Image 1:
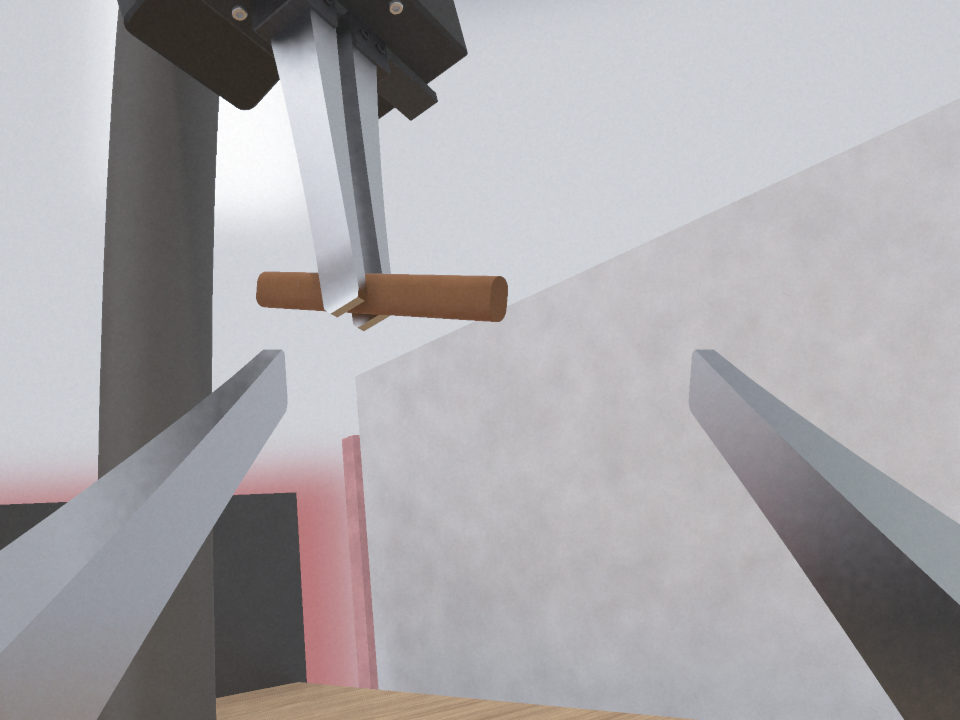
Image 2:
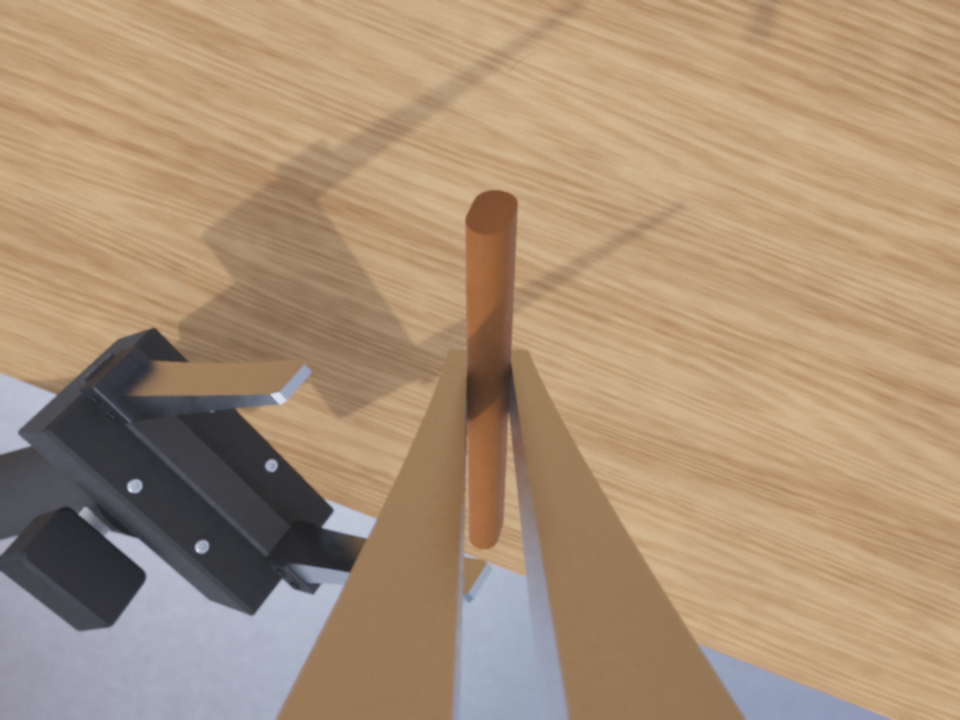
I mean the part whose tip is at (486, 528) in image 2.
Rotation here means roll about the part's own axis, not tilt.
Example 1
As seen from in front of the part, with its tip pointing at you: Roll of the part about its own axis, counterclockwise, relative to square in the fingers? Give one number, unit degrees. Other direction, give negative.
+16.4

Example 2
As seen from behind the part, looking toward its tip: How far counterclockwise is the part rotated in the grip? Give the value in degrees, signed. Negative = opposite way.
-16.4

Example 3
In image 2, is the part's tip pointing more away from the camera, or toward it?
Away

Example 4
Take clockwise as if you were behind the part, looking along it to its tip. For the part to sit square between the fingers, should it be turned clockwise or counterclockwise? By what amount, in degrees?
16.4° counterclockwise
